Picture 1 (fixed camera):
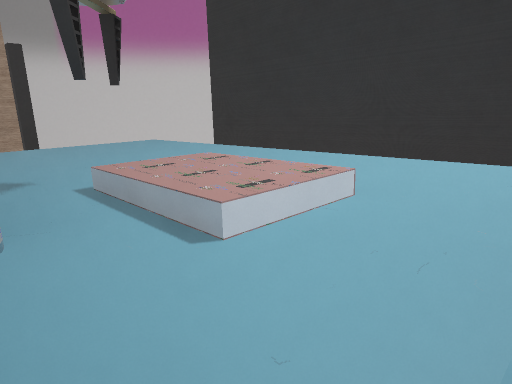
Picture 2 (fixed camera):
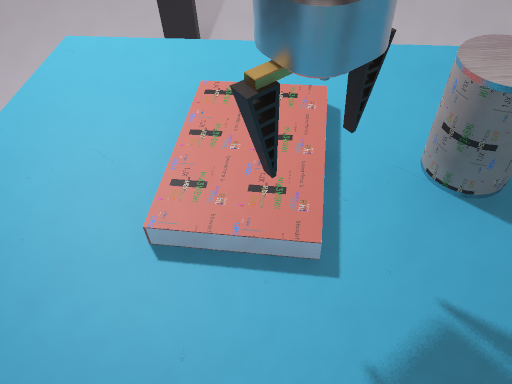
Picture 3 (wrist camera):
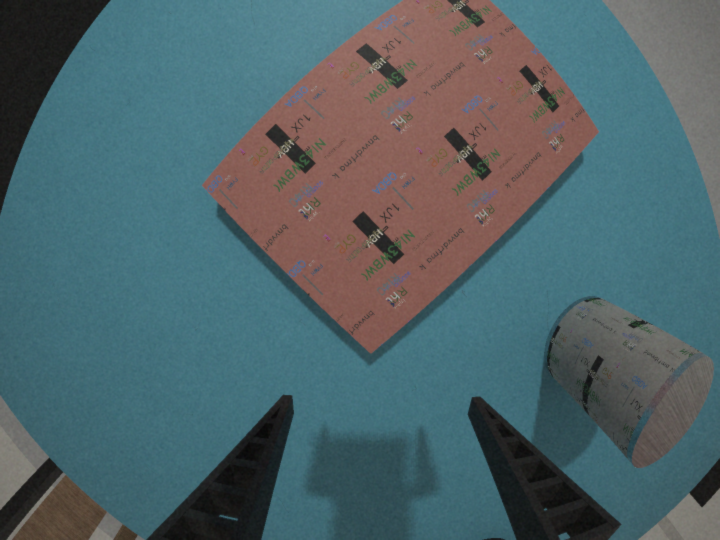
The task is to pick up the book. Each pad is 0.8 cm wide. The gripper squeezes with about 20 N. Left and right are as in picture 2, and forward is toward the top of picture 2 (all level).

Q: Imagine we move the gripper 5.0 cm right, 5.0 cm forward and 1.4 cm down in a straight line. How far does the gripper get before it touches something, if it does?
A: All the way
